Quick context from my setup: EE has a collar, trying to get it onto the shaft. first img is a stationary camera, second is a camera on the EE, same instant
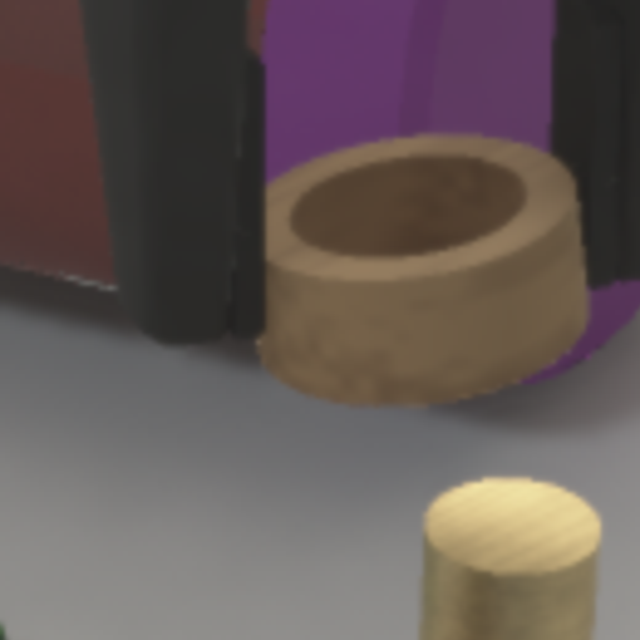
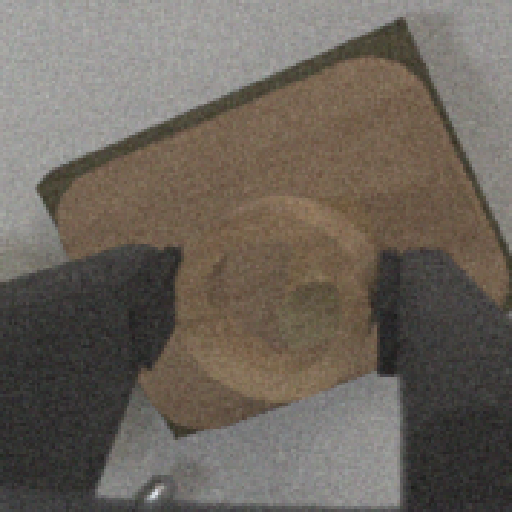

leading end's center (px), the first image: [424, 331]
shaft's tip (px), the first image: [513, 526]
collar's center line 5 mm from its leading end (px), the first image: [416, 267]
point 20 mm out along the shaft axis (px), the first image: [528, 275]
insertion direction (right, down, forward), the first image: [-0.08, 0.90, 0.43]
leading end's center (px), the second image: [288, 286]
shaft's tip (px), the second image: [323, 322]
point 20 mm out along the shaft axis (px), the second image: [314, 392]
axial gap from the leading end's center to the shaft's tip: 11 mm
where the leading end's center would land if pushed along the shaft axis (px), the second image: [295, 254]
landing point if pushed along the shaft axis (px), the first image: [417, 461]
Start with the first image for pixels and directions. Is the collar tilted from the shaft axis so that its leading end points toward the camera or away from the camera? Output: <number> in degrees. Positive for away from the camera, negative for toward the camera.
-4
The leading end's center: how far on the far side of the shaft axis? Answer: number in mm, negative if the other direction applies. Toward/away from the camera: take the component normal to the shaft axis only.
+8
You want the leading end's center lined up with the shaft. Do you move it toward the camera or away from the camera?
toward
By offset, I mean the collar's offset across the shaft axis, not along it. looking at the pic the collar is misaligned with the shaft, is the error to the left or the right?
to the left
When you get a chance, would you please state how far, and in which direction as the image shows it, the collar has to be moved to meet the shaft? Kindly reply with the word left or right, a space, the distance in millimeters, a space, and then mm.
right 7 mm
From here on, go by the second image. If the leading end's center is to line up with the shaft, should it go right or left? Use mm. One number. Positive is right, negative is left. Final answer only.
+5
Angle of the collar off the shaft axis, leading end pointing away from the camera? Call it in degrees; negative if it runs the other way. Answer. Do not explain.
+5
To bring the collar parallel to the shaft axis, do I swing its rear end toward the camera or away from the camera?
away
